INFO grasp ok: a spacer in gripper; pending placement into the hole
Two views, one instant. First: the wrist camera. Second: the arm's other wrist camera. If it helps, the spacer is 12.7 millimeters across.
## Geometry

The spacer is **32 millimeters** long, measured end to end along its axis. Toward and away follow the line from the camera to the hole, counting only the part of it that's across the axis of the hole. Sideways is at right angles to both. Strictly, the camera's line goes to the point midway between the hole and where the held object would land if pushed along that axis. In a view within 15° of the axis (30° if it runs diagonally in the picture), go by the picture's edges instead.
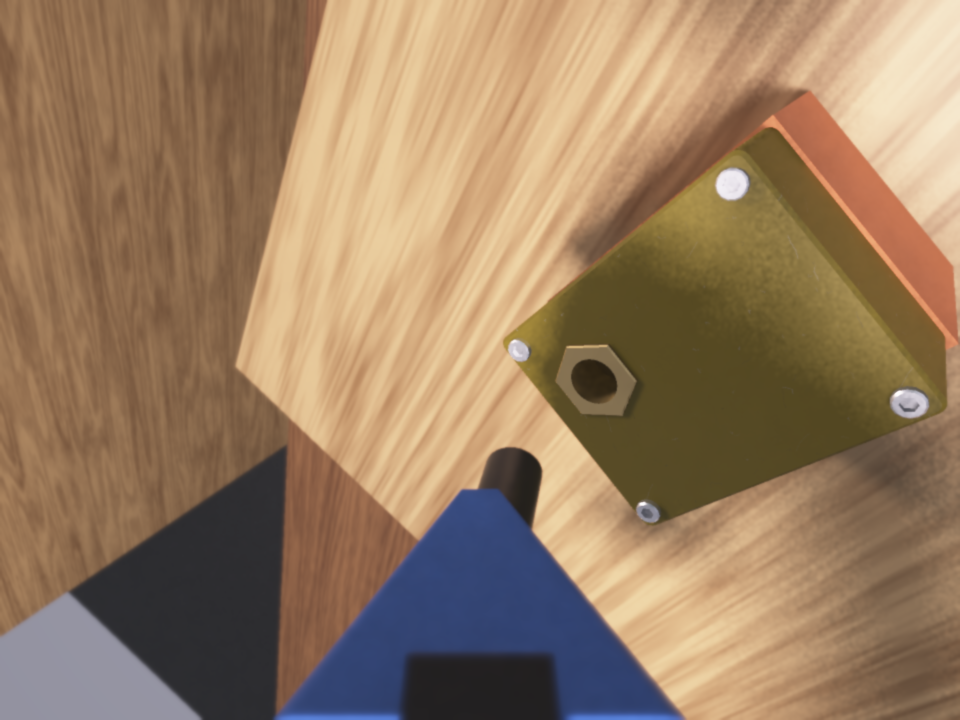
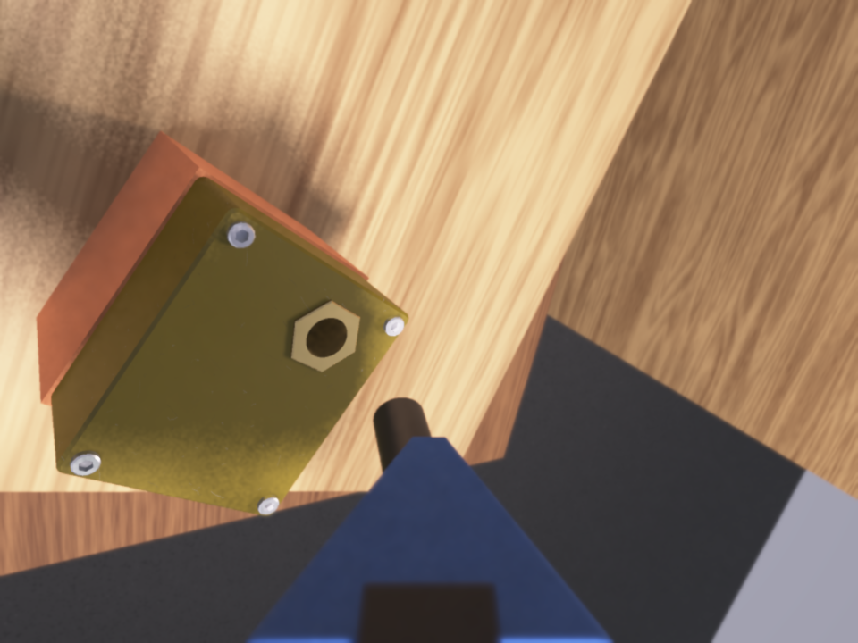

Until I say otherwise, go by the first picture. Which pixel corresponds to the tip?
(513, 470)
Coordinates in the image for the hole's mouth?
(593, 381)
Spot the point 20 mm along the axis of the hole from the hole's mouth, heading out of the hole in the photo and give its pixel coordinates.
(561, 416)
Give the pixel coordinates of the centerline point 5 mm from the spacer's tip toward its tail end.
(510, 485)
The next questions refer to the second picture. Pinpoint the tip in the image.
(398, 418)
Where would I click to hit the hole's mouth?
(327, 337)
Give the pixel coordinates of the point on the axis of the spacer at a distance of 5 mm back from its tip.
(402, 431)
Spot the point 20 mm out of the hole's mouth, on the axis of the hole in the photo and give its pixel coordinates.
(355, 369)
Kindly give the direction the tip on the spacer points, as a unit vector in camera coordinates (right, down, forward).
[-0.20, -0.49, 0.85]
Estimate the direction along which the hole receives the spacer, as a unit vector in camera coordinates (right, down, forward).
[-0.53, -0.42, 0.74]
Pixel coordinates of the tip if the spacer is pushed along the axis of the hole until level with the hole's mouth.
(326, 338)
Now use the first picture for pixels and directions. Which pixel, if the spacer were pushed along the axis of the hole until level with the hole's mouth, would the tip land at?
(594, 382)
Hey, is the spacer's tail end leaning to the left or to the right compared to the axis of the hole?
right
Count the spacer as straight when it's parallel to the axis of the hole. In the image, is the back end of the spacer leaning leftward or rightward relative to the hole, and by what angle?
Rightward, 17°
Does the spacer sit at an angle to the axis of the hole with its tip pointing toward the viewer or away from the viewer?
away
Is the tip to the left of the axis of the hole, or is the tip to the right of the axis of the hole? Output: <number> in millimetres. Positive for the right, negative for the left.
0
